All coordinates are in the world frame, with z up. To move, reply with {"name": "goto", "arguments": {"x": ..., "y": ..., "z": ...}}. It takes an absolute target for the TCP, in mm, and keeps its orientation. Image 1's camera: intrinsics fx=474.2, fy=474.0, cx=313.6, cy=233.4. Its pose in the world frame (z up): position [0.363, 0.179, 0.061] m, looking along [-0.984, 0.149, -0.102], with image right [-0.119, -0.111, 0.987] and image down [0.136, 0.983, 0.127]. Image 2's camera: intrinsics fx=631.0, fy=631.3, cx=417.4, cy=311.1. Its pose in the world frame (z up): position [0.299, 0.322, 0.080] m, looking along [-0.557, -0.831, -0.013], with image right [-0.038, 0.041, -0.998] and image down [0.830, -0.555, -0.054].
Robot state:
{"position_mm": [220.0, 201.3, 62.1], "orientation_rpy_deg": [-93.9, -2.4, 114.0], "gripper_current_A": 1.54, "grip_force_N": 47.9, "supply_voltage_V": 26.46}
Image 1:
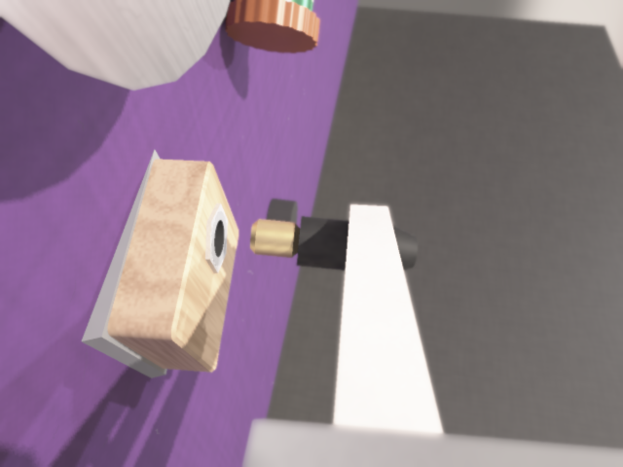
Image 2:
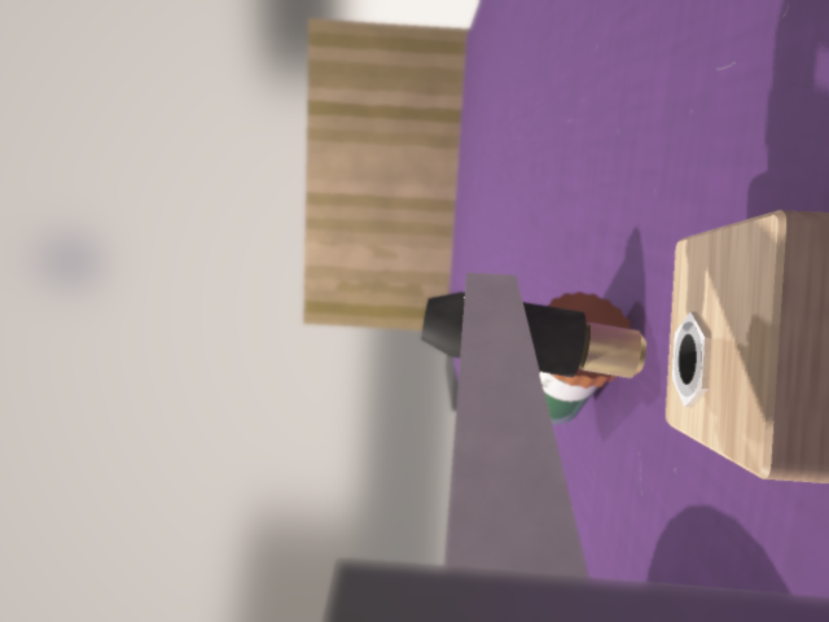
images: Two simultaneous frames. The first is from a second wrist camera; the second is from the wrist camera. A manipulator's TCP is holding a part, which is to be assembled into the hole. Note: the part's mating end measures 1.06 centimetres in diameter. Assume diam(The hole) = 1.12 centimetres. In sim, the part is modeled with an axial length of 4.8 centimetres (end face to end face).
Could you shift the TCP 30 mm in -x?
{"name": "goto", "arguments": {"x": 190.0, "y": 201.3, "z": 62.1}}
